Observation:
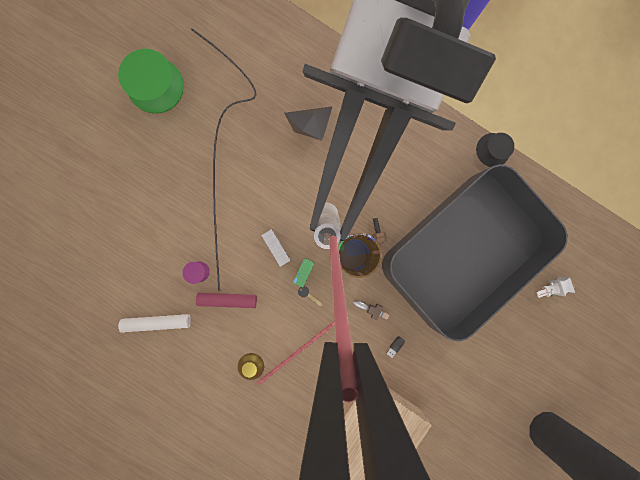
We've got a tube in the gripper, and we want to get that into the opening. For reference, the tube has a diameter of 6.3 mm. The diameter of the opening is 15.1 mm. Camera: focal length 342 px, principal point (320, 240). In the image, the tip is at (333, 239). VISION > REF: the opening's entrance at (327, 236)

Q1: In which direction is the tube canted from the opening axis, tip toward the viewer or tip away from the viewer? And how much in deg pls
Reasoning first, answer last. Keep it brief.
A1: If it were straight, the tube would be seen about 16° from end-on
It's seen about 18° from end-on
Its back end leans 18 - 16 = 2° away from the viewer, so its tip points toward the viewer
So: 2 degrees toward
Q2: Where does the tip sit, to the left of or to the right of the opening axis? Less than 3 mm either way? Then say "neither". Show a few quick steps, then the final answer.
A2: Tip at (333, 239), opening at (327, 236)
Gap along the axis ≈ 8.0 mm
Pushed straight in, it lands at (332, 236)
Its miss has a component of 5.5 px to the right
Scale that way ≈ 1.22 px/mm
Offset = 5.5 / 1.22 = 4.5 mm
So: Right
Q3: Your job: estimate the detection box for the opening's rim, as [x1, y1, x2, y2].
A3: [318, 227, 336, 245]
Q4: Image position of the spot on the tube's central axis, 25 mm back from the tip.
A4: (334, 250)
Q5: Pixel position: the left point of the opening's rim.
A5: (318, 237)
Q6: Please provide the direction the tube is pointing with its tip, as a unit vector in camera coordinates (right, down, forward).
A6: [0.01, -0.31, 0.95]
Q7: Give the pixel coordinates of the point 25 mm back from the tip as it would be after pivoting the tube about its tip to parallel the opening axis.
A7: (334, 248)
